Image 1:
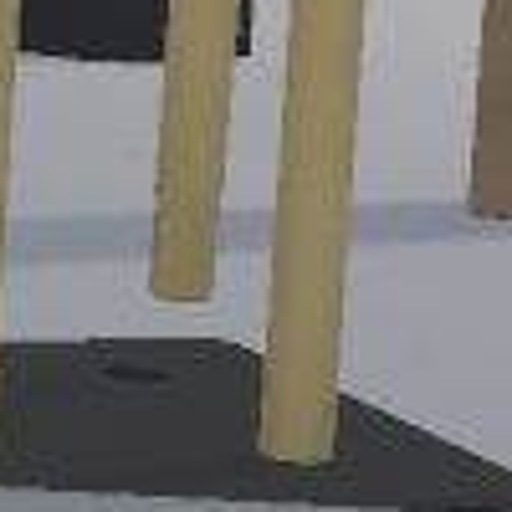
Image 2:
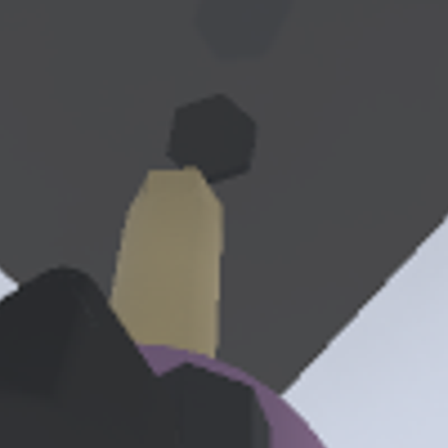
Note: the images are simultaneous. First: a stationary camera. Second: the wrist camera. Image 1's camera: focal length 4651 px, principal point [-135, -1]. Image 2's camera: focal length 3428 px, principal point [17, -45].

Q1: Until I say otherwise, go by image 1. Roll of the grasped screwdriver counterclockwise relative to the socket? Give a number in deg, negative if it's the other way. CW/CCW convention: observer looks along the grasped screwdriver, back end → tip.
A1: -16
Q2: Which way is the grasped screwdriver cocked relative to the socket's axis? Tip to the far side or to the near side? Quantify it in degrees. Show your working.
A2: If it were straight, the grasped screwdriver would be seen about 79° from end-on
It's seen about 77° from end-on
Its back end leans 79 - 77 = 2° to the near side, so its tip points to the far side
Answer: far side, 2 deg
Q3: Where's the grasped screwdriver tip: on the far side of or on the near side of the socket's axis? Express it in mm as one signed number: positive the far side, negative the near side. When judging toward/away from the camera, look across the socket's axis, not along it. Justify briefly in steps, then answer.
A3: Tip at [180, 296], socket at [135, 374]
Gap along the axis ≈ 7.3 mm
Pushed straight in, it lands at [175, 372]
Its miss has a component of 4.3 px to the far side
Scale that way ≈ 2.12 px/mm
Offset = 4.3 / 2.12 = 2.0 mm
Answer: 2.0
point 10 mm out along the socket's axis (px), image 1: [142, 269]
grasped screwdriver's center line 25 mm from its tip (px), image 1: [201, 35]
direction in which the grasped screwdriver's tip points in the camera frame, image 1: [-0.07, 0.98, 0.17]
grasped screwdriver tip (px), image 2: [175, 208]
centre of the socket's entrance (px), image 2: [212, 140]
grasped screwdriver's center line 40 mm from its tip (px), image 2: [160, 341]
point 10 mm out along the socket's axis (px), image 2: [215, 170]
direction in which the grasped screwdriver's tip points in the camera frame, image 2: [0.07, -0.12, 0.99]
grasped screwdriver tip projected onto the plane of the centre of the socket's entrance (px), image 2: [175, 185]
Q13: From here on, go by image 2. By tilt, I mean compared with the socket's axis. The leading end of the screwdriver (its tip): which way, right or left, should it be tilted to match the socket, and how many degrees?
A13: Left, 2°
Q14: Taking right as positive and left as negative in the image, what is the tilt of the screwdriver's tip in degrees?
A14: 2°
